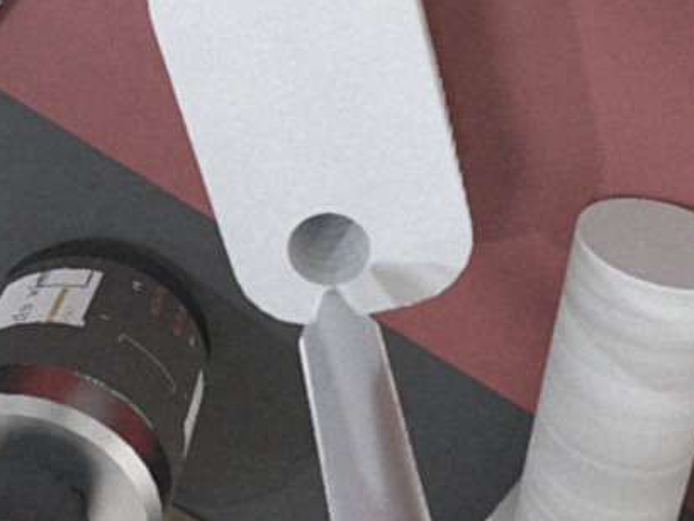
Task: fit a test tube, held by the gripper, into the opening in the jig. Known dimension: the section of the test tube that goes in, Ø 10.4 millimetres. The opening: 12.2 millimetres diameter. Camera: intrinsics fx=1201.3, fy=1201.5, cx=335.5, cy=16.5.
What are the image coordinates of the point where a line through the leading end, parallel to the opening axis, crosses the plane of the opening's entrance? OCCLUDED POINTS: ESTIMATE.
(329, 248)
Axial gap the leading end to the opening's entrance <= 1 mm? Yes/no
no
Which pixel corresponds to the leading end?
(329, 291)
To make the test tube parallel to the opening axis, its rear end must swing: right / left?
left
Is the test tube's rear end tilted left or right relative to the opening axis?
right
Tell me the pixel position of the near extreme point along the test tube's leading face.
(329, 283)
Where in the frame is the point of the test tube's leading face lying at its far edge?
(329, 298)
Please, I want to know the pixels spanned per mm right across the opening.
6.9
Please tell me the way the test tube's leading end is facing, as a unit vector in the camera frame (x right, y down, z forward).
[-0.15, -0.47, 0.87]
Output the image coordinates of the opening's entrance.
(328, 249)
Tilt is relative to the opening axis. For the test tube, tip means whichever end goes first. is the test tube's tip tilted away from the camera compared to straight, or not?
no
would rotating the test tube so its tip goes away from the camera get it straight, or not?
yes
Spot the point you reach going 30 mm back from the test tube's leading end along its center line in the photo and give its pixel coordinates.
(368, 466)
